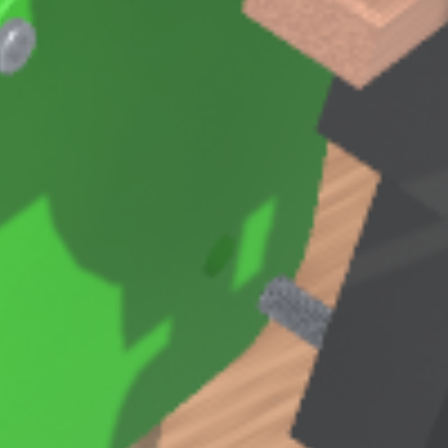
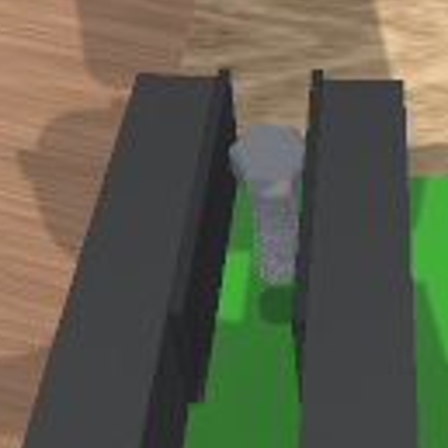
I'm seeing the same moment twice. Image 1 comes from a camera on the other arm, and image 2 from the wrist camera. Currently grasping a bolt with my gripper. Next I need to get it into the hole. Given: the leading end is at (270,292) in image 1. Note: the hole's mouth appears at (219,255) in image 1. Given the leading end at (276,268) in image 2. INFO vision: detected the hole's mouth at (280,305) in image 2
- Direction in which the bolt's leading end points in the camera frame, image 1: [-0.74, -0.55, 0.40]
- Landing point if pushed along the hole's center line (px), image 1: (218,262)
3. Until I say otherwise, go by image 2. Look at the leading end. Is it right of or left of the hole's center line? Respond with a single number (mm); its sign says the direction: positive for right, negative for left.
+0.2
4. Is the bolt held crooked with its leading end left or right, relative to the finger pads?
Left
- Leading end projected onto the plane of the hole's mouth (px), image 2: (280,298)
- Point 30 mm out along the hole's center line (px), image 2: (255,117)
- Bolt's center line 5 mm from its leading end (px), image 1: (313,321)
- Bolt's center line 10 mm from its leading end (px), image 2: (273,205)
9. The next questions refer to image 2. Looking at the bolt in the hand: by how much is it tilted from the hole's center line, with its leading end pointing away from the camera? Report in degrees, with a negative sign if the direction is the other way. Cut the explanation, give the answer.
-3
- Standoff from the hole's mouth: 6.0 mm
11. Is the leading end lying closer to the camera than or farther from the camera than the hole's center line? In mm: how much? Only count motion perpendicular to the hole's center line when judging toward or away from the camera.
0.8 mm farther
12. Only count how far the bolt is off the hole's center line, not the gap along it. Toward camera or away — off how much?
0.8 mm away from the camera.
